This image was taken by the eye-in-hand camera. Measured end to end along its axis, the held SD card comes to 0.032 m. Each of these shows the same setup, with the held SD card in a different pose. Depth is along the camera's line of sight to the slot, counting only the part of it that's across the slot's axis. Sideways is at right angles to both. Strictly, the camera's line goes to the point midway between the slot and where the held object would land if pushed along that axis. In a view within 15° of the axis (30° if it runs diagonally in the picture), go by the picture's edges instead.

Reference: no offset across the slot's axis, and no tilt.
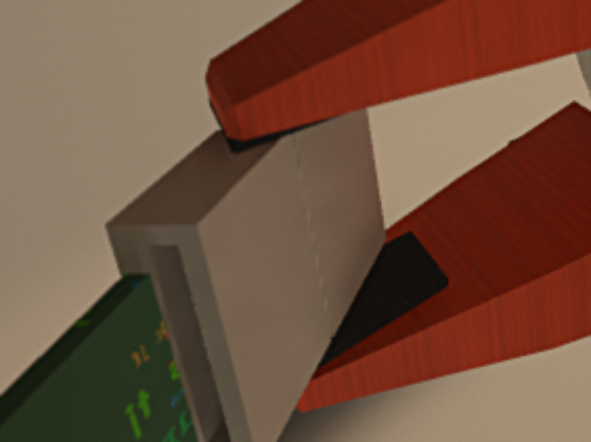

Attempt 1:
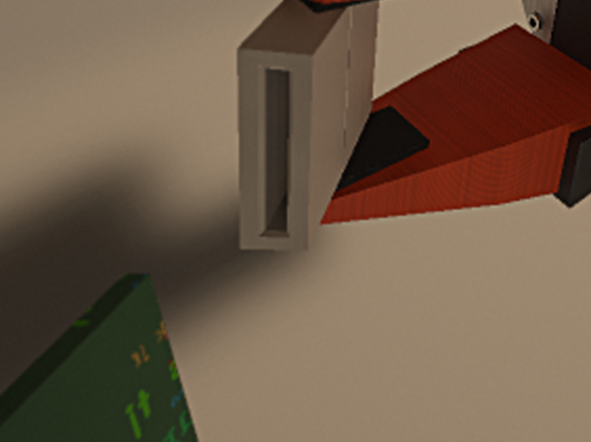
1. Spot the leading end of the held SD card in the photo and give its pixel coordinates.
(171,379)

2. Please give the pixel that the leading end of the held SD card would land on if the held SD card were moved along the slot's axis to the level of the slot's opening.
(279,190)

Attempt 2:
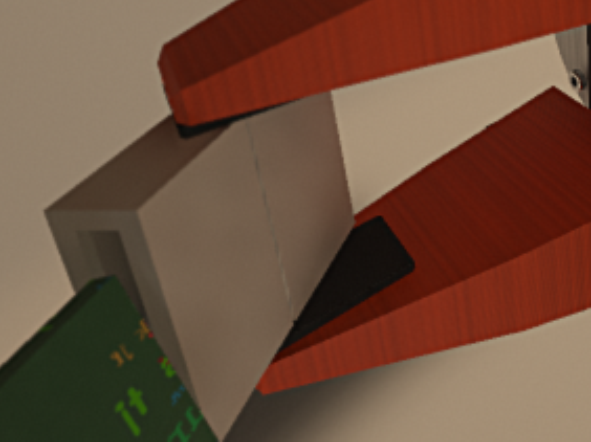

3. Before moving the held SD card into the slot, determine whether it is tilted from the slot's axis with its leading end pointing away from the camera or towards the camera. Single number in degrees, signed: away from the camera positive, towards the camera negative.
+2

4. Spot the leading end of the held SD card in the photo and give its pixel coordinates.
(170,378)

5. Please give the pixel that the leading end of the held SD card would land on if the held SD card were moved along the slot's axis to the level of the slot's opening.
(189,353)

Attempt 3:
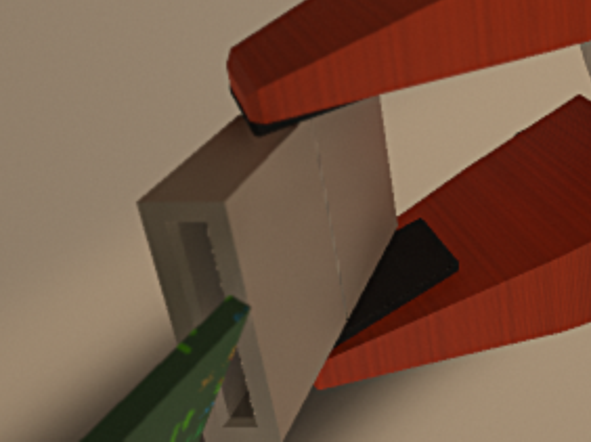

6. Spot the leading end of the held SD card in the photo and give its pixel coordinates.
(209,386)

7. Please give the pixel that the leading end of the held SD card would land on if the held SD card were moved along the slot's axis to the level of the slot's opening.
(244,337)

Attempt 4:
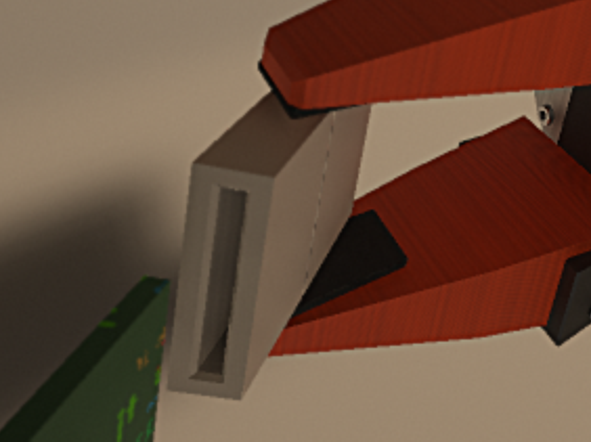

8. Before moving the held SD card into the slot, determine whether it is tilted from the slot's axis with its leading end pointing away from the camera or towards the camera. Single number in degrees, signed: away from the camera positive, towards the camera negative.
0

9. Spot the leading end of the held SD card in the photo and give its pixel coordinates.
(148,383)

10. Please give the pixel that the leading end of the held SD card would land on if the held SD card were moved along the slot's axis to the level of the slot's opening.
(219,290)

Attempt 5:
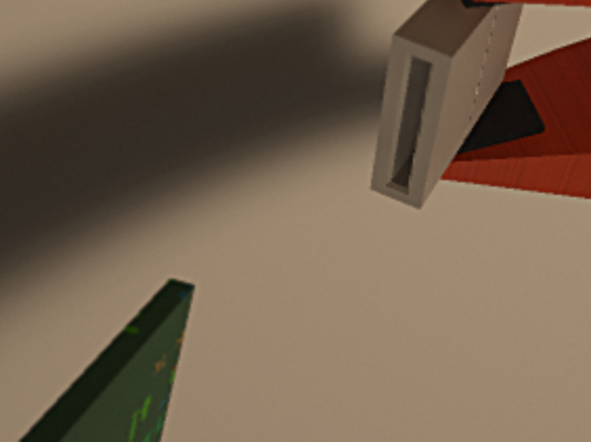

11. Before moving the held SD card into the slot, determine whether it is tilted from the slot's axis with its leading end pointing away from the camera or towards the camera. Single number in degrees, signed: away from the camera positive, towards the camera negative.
+14

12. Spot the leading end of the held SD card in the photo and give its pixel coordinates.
(162,379)

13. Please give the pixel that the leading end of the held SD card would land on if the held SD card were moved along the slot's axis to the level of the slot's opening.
(371,133)

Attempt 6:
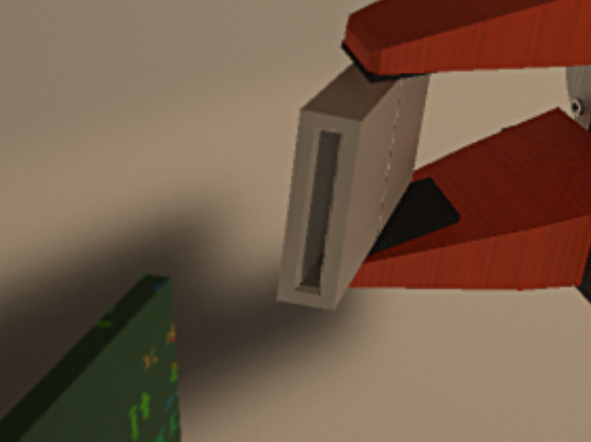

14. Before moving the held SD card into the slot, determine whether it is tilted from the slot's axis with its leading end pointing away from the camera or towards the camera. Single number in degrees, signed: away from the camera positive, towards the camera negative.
-4

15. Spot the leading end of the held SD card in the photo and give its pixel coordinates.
(167,379)

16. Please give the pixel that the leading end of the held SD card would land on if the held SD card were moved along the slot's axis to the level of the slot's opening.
(321,192)

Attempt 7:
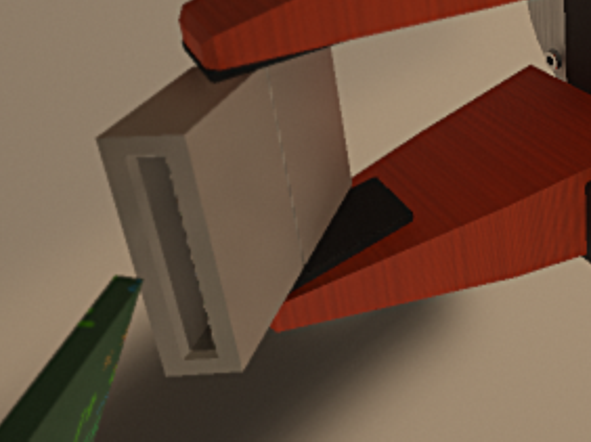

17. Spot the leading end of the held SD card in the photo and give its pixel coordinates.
(98,382)

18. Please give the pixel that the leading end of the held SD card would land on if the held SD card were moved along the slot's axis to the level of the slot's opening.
(168,296)
